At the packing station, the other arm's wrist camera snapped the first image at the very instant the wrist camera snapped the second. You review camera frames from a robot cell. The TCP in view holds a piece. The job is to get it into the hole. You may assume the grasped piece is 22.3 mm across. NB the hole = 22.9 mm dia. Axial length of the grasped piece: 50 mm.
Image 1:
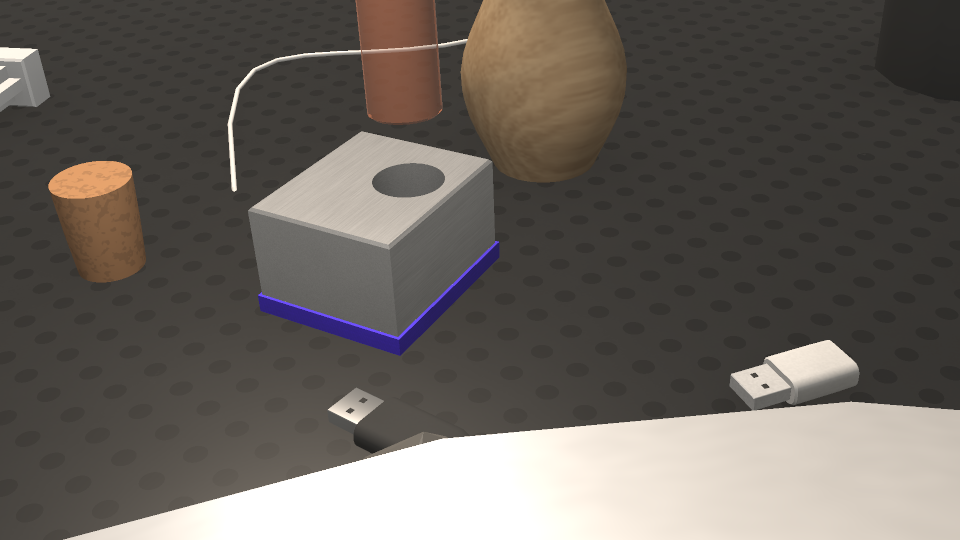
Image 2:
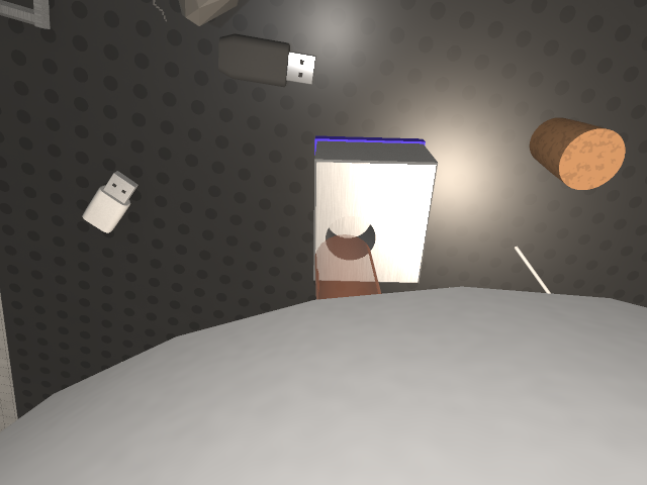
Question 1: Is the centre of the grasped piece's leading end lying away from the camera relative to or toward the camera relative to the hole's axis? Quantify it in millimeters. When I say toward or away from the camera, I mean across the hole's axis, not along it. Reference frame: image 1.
Toward, 6.7 mm
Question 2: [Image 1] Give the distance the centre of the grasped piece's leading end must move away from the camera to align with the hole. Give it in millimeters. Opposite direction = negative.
6.7
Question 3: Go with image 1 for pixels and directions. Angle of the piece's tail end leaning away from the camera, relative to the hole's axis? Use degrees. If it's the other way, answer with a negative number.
6
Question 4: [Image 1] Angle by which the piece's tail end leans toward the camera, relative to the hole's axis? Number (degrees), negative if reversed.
-6
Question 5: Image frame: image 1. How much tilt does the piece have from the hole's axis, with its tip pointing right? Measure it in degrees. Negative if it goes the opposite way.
0
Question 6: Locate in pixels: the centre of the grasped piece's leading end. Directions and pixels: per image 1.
(405, 113)
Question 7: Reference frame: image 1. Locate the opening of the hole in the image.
(408, 179)
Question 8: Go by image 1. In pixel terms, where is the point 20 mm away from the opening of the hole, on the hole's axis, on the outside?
(403, 121)
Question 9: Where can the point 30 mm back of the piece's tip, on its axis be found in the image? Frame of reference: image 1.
(396, 12)
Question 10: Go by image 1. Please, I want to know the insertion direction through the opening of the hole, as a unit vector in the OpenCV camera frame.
[0.04, 0.84, 0.54]
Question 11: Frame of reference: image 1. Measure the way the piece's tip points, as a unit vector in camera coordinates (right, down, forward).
[0.05, 0.89, 0.45]
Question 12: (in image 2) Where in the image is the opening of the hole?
(350, 238)
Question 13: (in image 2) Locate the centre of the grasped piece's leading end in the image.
(343, 257)
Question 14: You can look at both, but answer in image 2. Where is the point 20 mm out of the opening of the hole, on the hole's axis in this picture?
(352, 261)
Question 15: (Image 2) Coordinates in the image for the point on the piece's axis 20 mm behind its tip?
(347, 289)
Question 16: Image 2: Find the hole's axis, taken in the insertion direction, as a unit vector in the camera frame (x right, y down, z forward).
[0.01, -0.47, 0.88]
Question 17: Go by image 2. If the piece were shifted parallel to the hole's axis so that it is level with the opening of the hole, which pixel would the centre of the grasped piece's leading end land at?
(341, 228)
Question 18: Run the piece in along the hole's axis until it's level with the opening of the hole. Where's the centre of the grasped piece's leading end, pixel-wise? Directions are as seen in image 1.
(411, 189)
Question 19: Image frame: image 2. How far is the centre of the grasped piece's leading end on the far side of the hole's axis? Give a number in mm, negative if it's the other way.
-5.6
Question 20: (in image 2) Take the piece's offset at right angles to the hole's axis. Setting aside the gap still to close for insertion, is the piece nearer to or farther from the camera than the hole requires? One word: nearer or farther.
nearer
